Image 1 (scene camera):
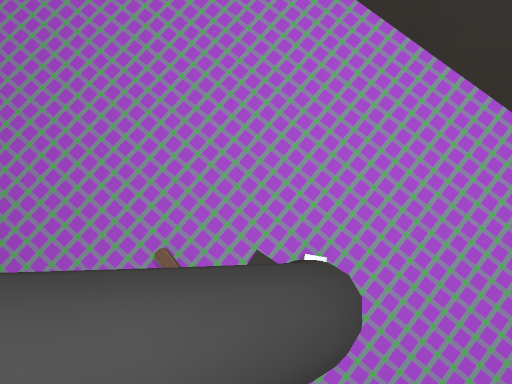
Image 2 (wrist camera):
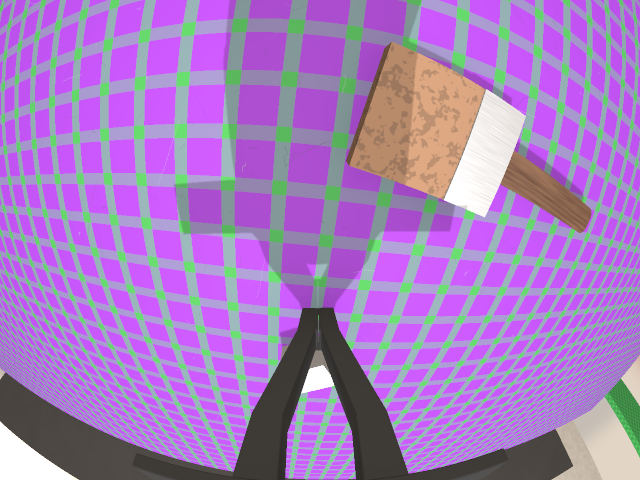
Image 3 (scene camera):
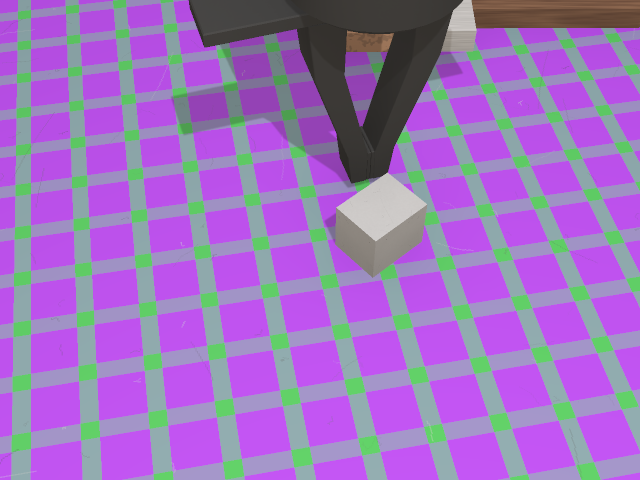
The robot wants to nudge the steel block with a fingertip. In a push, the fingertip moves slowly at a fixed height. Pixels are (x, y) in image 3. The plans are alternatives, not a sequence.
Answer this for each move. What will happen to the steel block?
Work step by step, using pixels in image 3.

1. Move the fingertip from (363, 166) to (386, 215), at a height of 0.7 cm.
Center of mass: (380, 225)
Looking along the push, its line passes 0.6 cm left of the center of mass.
Pushing on the left turns it clockwise.
Answer: It slides, and turns clockwise by about 25° (seen from above).

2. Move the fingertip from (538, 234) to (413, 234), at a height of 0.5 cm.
Center of mass: (380, 225)
The line of the push goes through the center of mass.
That leaves almost no lever to turn it.
Answer: It slides along with almost no turn.
